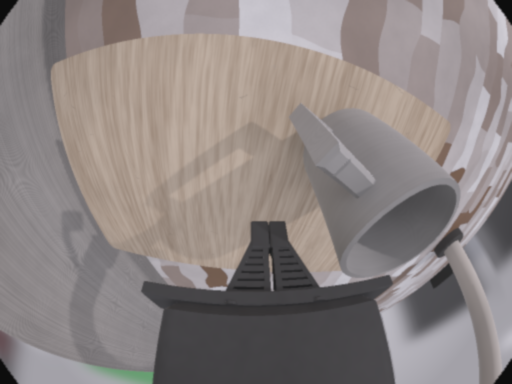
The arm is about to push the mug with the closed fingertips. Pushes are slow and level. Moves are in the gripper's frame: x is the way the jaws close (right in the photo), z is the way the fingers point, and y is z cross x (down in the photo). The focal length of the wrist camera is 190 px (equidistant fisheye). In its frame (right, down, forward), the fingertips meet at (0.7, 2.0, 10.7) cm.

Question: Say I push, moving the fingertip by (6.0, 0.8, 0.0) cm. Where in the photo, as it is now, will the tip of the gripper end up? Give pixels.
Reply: (355, 231)

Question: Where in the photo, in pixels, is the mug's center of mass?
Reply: (364, 176)

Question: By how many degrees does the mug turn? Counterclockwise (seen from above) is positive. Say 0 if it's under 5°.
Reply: 36

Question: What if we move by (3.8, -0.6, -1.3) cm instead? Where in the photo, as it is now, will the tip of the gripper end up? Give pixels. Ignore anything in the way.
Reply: (339, 235)

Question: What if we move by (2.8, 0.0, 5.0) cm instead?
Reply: (298, 177)
